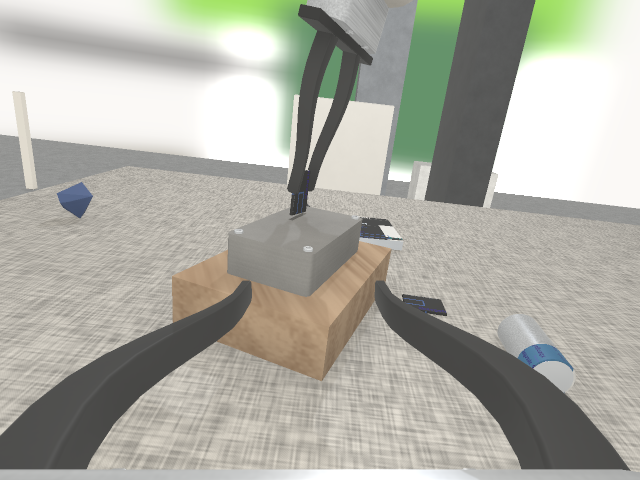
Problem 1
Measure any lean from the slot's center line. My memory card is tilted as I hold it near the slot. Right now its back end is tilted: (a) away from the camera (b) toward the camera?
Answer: a
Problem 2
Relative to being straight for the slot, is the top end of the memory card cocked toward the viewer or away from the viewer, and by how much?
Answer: Away from the viewer, 5°
